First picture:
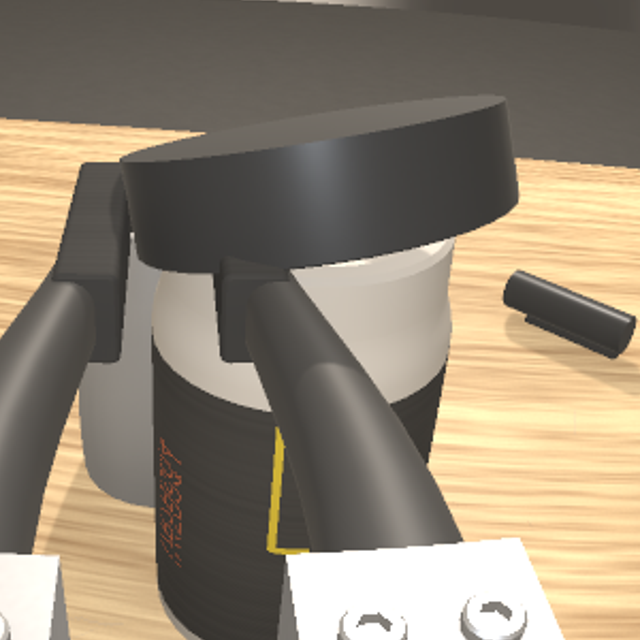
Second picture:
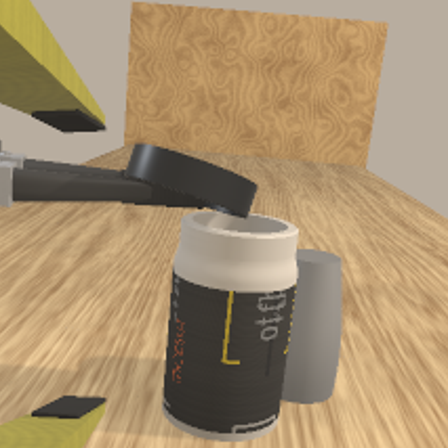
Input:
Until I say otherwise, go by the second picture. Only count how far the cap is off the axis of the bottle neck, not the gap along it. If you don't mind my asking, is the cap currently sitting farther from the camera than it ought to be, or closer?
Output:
closer
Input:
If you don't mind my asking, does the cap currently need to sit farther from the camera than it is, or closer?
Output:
farther
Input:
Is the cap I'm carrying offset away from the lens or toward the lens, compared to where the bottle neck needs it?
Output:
It's offset toward the lens.
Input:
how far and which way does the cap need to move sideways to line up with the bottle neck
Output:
24.5 mm right
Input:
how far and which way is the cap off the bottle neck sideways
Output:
24.5 mm left
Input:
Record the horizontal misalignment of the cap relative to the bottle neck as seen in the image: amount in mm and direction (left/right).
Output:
24.5 mm left
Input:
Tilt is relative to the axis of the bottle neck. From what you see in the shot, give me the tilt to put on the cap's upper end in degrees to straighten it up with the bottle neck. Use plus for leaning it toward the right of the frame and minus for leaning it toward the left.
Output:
-14°
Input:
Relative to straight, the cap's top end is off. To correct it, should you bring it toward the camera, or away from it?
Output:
toward
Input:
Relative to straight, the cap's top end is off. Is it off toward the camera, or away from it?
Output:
away
